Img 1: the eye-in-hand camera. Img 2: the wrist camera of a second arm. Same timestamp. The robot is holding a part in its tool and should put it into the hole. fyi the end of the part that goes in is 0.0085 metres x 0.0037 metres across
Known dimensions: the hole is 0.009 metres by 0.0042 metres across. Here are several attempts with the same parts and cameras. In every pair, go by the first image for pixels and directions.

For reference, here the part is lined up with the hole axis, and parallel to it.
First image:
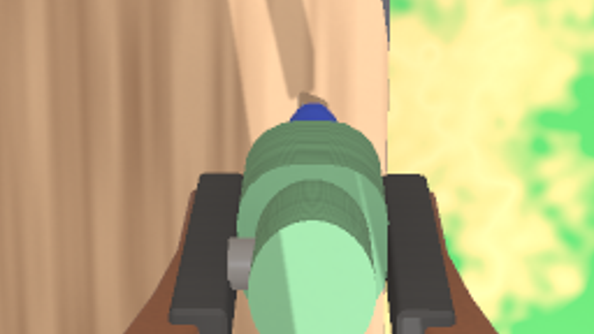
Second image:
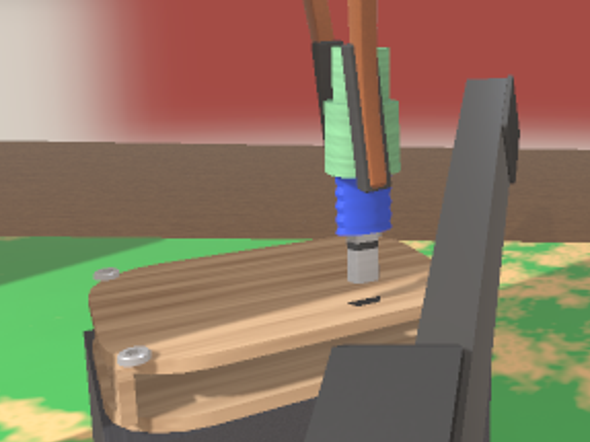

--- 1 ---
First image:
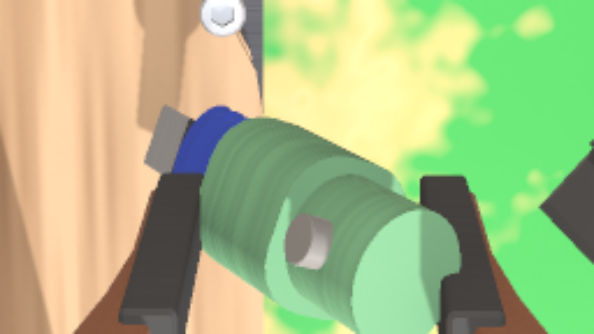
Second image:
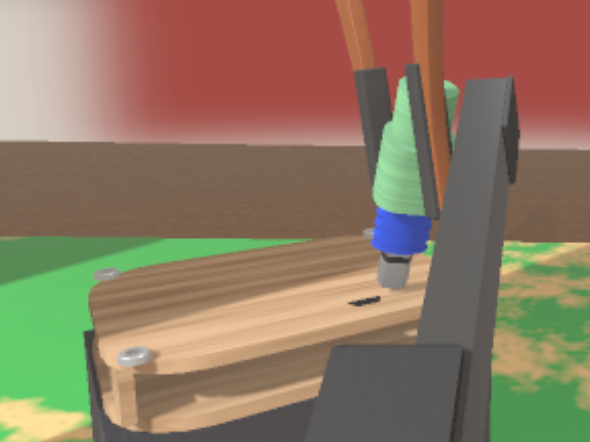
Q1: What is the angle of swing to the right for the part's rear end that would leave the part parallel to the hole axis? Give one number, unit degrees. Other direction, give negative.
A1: -23.0
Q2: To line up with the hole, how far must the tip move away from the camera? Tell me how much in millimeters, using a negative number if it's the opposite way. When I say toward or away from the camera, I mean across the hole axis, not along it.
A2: 8.7
